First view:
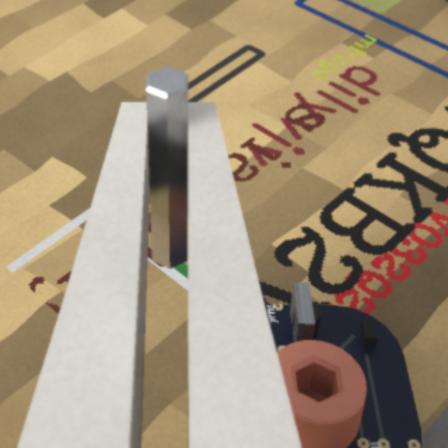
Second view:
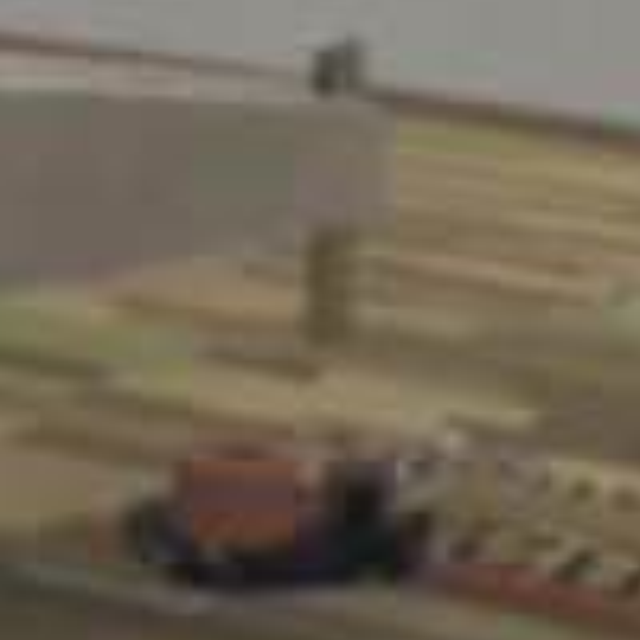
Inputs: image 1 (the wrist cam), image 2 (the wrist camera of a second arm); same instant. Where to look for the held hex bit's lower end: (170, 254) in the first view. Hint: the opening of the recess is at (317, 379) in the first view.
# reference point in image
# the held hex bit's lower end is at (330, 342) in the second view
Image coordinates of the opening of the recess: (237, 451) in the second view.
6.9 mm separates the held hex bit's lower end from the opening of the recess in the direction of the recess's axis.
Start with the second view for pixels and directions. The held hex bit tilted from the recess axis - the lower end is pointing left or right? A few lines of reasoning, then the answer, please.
Lower end at (330, 342)
30 mm back along its center line: (336, 122)
If it were straight, that would be at (346, 122)
The difference has a component of 9.9 px left
At about 7.66 px/mm, that's 9.9 / 7.66 = 1.3 mm
Its upper end leans asin(1.3 / 30) = 2° that way, so its lower end points right
Answer: Right
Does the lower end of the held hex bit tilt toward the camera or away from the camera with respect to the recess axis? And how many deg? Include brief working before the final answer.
If it were straight, the held hex bit would be seen about 75° from end-on
It's seen about 74° from end-on
Its upper end leans 75 - 74 = 1° toward the camera, so its lower end points away from the camera
Answer: Away, 1°
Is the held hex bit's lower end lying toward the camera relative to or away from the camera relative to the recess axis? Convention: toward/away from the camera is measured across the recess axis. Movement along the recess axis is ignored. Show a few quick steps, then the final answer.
The second view: lower end at (330, 342), recess at (237, 451)
The first view: lower end at (170, 254), recess at (317, 379)
Let g be the gap along the axis, d the offset away from the second view's camera, and s the offset to the right in the second view
s ≈ 10.8 mm
In the second view it looks 15.4 mm out along the axis: 0.95 g + 0.3 d - 0.01 s = 15.4
In the first view it looks -28.0 mm across the axis (right is positive): -1.0 d + 0.1 s = -28.0
Solving: g = 7.1 mm, d = 29.1 mm
Answer: Away
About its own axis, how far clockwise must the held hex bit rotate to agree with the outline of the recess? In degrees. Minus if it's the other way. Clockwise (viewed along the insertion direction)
-1
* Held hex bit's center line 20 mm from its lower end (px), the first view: (168, 176)
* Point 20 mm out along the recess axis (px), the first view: (329, 301)
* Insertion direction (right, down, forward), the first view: [0.06, 0.78, 0.62]
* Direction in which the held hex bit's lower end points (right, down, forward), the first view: [0.07, 0.75, 0.65]
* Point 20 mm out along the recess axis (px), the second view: (248, 295)
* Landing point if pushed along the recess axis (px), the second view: (326, 392)
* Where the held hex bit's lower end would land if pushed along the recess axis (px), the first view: (170, 279)
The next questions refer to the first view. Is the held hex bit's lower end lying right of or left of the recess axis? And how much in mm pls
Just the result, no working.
Left, 25.9 mm
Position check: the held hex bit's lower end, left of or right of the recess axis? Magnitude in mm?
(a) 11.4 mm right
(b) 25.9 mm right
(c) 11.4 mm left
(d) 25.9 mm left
d
